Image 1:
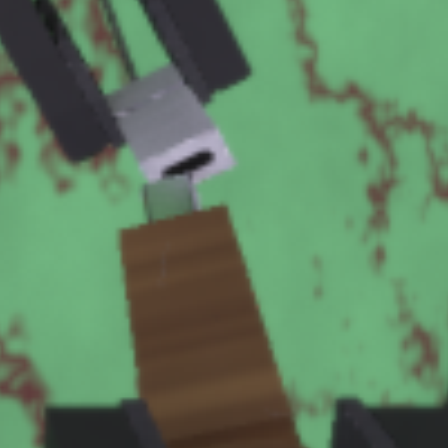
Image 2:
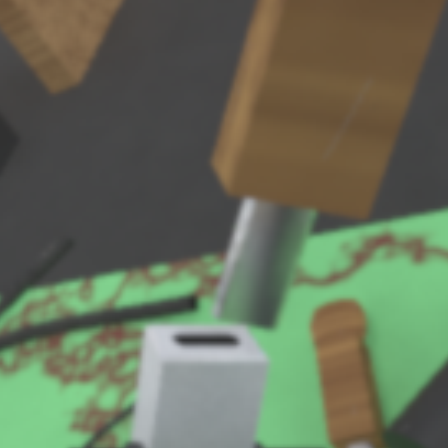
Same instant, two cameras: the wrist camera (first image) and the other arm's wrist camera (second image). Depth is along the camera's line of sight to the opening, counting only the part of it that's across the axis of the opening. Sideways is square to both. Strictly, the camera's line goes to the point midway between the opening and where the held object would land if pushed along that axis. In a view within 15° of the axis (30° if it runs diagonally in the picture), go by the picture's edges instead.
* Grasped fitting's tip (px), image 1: (167, 184)
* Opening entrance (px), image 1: (188, 165)
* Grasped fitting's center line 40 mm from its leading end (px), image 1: (219, 418)
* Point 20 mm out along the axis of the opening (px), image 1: (236, 249)
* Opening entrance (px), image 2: (206, 340)
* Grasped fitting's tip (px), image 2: (243, 320)
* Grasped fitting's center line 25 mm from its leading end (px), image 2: (325, 62)
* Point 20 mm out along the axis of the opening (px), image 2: (237, 140)
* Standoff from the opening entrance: 2.3 mm
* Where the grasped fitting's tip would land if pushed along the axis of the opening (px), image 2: (240, 341)
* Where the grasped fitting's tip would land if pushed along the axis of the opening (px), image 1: (162, 176)
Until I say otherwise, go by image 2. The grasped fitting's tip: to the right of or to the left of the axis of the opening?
Right
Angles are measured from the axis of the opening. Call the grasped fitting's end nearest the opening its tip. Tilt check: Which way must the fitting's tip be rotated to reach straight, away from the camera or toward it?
The tip must be rotated 3.1° away from the camera.
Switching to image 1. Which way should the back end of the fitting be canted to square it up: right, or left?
It should be canted right.
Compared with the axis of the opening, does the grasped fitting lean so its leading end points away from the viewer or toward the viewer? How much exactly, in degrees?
0.0 degrees
